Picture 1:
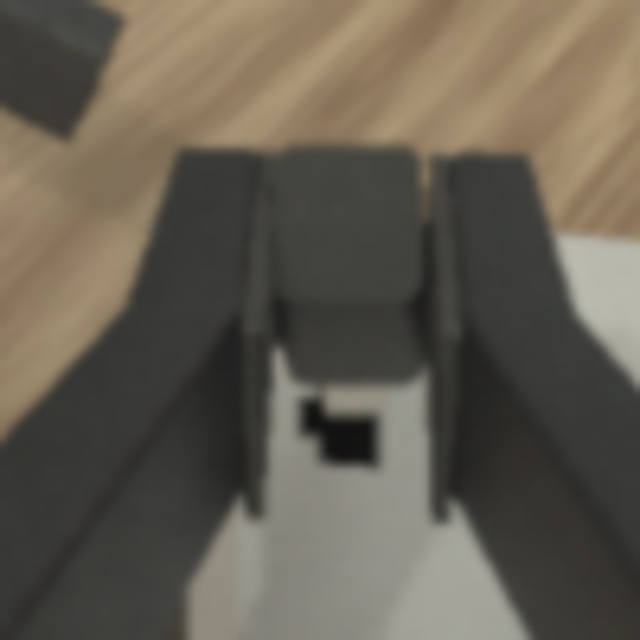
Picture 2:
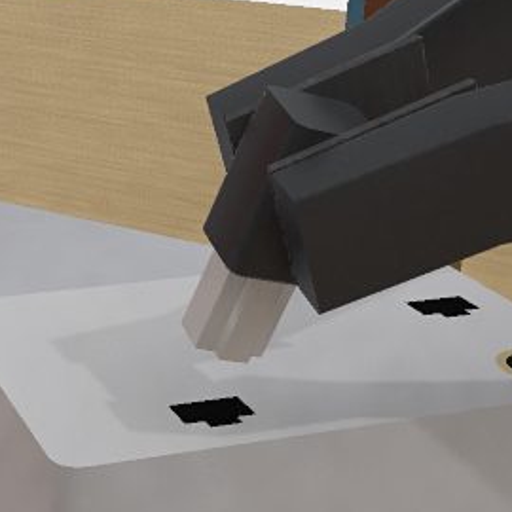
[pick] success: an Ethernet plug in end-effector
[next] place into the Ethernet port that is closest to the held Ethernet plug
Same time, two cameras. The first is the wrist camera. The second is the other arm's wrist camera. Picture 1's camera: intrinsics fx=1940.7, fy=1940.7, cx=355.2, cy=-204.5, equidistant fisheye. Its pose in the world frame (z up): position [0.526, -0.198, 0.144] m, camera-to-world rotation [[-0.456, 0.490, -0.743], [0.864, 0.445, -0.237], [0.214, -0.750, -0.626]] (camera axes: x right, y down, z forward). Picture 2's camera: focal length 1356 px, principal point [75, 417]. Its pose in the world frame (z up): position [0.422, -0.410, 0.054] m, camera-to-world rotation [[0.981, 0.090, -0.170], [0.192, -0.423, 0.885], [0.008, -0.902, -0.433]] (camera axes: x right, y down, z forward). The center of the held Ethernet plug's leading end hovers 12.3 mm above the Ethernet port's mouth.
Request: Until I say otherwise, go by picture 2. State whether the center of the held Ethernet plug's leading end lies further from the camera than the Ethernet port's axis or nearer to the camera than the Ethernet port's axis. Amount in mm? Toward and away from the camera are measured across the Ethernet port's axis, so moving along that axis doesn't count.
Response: 1.4 mm nearer
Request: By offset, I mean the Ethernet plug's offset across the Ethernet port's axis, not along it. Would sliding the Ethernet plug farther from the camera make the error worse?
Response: No
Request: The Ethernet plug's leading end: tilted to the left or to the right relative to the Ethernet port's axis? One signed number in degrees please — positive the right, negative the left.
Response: -19
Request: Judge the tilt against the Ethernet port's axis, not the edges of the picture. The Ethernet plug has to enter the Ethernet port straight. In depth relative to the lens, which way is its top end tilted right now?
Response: Toward the lens
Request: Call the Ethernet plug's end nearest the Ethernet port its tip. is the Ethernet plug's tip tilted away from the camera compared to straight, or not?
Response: yes
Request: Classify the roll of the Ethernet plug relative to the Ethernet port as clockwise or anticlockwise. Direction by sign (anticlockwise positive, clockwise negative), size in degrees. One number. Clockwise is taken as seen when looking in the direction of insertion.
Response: -1
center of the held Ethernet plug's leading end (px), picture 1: [358, 360]
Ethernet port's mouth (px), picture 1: [349, 420]
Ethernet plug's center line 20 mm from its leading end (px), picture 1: [353, 295]
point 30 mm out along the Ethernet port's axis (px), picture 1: [413, 265]
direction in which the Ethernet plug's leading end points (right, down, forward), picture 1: [0.03, 0.58, 0.82]
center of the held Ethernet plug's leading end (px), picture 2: [220, 341]
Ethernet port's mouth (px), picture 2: [211, 409]
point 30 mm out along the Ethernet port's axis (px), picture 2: [222, 226]
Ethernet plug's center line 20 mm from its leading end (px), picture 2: [272, 229]
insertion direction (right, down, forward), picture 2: [-0.01, 0.90, 0.43]
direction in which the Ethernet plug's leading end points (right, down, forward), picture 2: [-0.32, 0.78, 0.54]
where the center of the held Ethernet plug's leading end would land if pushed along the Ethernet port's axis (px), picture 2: [216, 414]
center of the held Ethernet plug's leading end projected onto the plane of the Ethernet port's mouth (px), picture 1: [334, 419]
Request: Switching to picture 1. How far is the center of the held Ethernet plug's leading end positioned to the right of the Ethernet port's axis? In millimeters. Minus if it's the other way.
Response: -1.5
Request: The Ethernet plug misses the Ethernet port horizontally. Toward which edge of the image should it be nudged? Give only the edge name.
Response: right
